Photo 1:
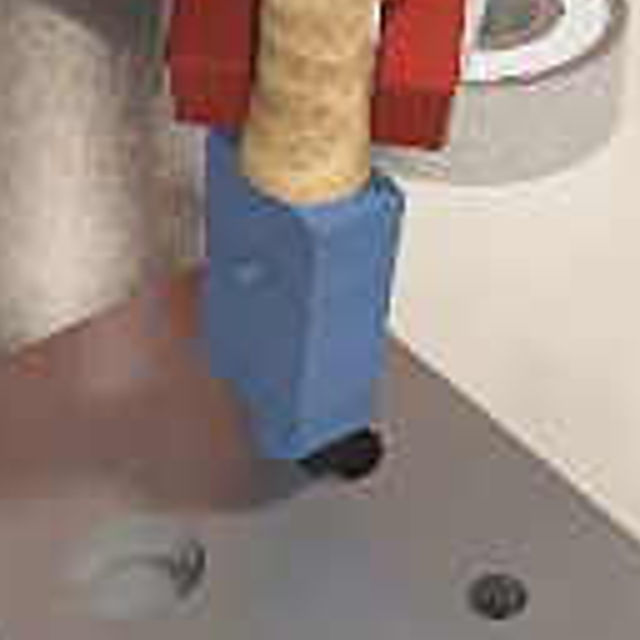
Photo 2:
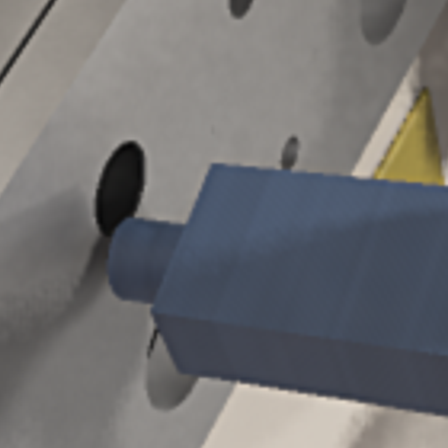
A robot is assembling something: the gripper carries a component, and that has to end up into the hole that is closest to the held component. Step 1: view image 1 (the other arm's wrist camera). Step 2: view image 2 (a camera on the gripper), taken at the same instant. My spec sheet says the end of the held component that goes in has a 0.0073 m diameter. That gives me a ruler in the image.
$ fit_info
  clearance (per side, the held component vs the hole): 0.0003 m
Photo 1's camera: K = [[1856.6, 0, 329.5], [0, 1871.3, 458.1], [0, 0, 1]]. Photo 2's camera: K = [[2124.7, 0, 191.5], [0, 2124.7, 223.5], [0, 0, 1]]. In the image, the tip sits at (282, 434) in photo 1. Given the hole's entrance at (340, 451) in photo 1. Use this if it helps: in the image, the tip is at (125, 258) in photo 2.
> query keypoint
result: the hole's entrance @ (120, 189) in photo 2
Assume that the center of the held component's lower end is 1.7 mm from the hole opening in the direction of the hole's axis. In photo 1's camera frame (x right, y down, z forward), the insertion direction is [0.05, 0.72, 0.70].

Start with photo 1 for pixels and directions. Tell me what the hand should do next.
Tilt the component's rear end 7° left and 5° away from the camera, pivoting on its tip. Shift the component 5.6 mm right and 1.4 mm toward the camera. Then push it straight in.
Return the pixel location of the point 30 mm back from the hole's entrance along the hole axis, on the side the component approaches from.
(326, 205)
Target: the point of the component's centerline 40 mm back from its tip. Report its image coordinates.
(309, 111)
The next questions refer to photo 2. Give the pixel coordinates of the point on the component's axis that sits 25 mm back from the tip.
(399, 294)
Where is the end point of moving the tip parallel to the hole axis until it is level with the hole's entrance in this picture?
(109, 253)
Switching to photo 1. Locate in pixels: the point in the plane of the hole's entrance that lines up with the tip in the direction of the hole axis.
(283, 446)
